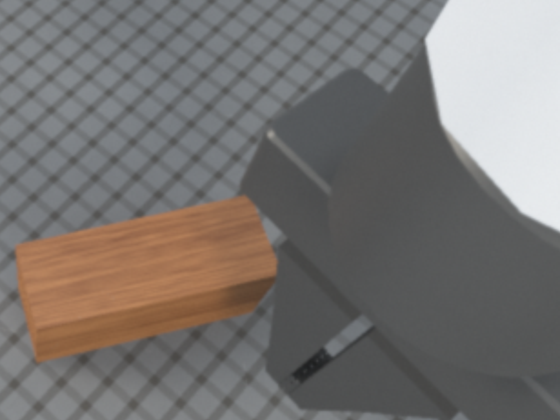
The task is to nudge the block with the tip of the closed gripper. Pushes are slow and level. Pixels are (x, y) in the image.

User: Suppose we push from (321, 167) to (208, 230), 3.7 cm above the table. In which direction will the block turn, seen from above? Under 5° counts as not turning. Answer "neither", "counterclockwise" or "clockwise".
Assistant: neither
